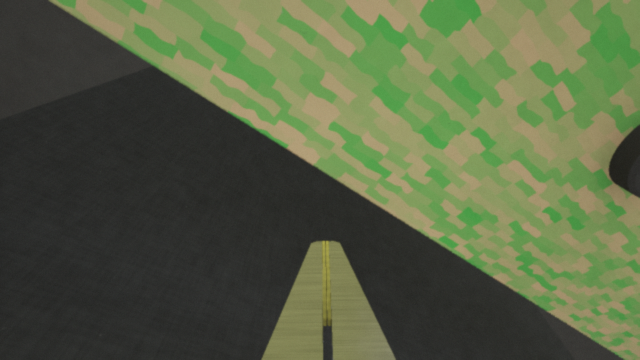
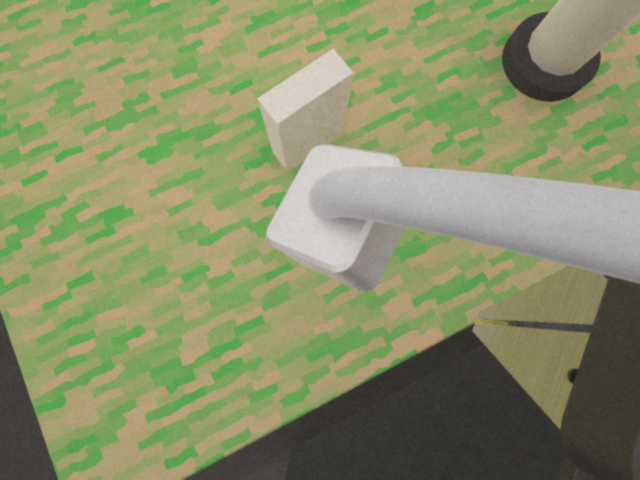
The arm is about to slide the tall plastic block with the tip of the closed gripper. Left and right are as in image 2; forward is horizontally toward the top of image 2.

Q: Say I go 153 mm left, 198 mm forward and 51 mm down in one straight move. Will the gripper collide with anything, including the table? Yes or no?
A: Yes
